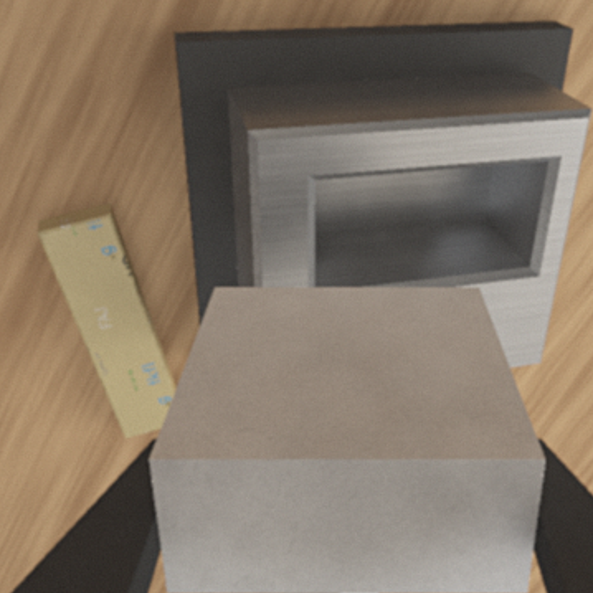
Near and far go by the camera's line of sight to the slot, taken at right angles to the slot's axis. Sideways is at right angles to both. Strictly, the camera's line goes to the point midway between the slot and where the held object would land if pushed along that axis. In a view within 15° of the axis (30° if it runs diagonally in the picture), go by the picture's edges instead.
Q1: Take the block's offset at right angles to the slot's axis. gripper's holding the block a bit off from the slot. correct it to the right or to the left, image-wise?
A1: to the right
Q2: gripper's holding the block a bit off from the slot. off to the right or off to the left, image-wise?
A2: to the left
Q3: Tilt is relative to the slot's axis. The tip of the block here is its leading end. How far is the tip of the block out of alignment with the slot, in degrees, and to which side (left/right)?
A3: 10.0 degrees, right
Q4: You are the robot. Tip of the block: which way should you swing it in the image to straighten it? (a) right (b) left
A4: b
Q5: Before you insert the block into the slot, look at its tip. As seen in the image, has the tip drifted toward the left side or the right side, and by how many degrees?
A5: The right side, 10.0 degrees
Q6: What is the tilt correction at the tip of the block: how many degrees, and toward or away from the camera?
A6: 13.7° toward the camera
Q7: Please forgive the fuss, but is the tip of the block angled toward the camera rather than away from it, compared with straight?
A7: No
